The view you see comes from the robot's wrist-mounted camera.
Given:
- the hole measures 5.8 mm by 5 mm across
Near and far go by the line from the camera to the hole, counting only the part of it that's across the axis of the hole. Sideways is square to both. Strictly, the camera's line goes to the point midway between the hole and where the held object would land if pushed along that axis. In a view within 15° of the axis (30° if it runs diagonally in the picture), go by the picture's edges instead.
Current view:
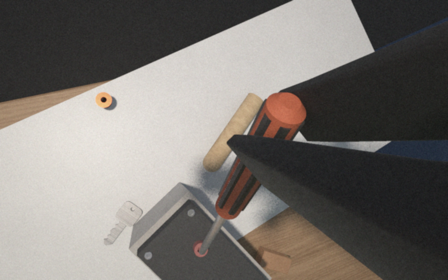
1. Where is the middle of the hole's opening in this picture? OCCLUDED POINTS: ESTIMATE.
(201, 250)
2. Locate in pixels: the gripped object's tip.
(201, 251)
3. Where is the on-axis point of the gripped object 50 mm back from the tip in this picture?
(217, 224)
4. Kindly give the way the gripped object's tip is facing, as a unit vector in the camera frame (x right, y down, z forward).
[-0.24, 0.59, 0.77]
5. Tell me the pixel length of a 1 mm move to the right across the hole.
1.5
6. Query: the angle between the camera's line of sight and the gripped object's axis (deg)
20°
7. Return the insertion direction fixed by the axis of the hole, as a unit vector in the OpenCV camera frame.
[-0.25, 0.04, 0.97]
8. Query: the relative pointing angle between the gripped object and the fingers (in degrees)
37°
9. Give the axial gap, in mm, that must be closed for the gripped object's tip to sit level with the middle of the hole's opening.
4 mm
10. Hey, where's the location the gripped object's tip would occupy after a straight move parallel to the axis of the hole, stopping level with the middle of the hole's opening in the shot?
(200, 249)
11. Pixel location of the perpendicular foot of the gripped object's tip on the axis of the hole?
(202, 252)
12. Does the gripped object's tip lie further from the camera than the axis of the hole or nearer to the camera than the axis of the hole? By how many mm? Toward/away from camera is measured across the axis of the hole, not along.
0 mm
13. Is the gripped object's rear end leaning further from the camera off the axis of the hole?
no
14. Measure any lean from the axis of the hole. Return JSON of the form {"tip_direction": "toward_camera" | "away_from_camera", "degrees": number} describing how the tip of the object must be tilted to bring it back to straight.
{"tip_direction": "toward_camera", "degrees": 30}
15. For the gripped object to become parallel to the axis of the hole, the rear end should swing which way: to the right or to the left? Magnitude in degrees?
left, 17°
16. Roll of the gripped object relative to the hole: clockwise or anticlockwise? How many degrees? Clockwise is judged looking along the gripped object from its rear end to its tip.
Can't tell exactly from this view: probably between 12° clockwise and 22° anticlockwise. I'd look again from closer, or from another side.
